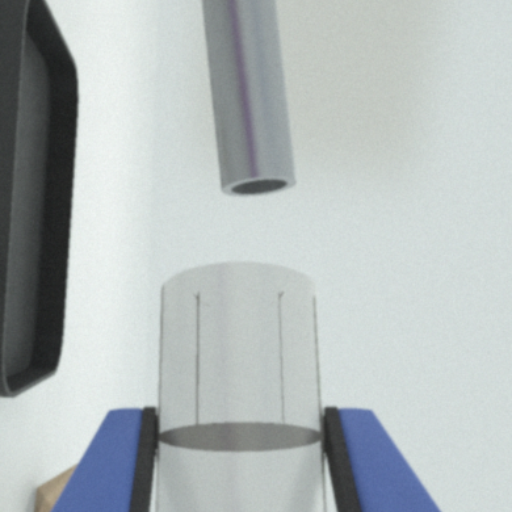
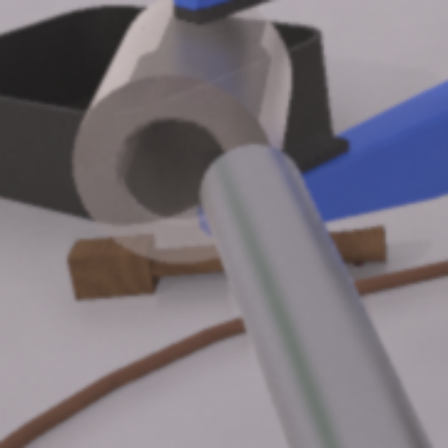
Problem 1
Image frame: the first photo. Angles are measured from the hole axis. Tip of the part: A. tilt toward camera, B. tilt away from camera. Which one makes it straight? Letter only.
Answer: A
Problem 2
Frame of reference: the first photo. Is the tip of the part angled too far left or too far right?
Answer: Too far right
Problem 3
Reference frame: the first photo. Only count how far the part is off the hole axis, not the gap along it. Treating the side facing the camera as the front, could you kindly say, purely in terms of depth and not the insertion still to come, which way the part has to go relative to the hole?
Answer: Toward the back
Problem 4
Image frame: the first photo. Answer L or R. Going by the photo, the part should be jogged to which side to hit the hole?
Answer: L
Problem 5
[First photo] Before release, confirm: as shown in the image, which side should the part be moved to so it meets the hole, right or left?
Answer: Left
